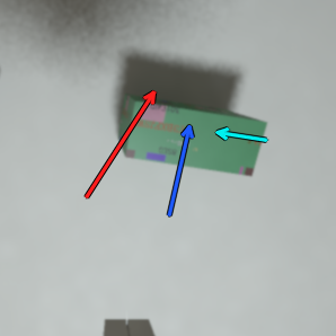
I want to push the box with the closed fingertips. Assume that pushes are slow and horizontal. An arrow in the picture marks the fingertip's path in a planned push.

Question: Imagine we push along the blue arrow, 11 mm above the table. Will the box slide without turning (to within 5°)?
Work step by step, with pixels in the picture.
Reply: The push goes from (169, 214) to (189, 127).
In the picture, it goes mostly up.
The center of mass is at (182, 131). Projected to the push's height, it's at (175, 126).
The push's line passes right of the center of mass.
Pushing up, right of the center of mass, turns it counterclockwise.
Answer: No.
